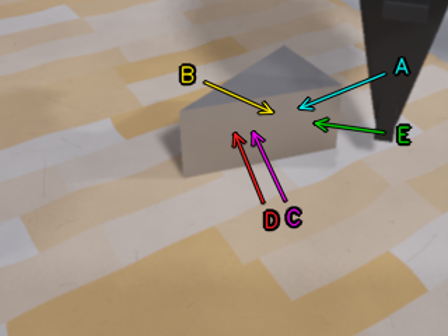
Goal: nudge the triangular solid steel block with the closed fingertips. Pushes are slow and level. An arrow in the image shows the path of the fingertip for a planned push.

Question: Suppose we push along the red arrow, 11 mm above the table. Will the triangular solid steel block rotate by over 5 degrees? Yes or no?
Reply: Yes
